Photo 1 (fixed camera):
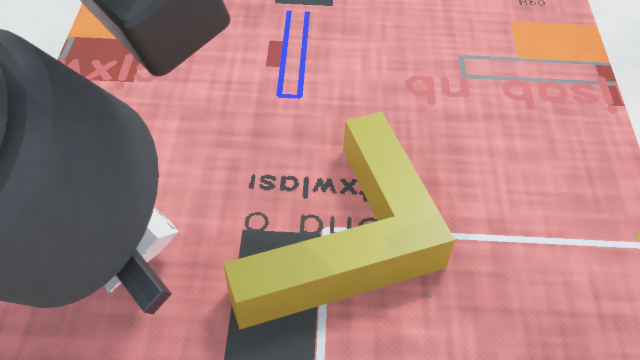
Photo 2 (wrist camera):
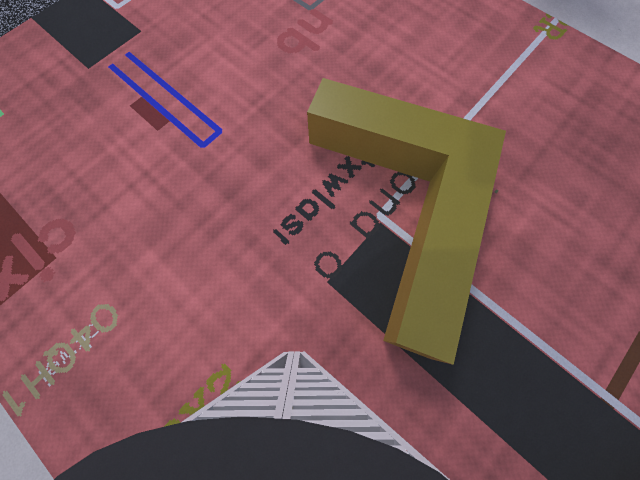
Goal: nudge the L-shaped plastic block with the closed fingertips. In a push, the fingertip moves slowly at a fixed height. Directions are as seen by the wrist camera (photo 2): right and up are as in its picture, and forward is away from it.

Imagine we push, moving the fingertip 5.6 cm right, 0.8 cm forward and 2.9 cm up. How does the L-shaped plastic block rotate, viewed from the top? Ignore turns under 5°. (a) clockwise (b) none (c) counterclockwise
c

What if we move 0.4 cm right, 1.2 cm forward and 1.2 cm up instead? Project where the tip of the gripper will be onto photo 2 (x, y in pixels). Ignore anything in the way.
(306, 322)

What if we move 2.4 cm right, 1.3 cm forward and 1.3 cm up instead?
(357, 320)

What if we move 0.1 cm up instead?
(294, 362)

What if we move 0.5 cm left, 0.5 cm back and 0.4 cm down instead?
(277, 383)
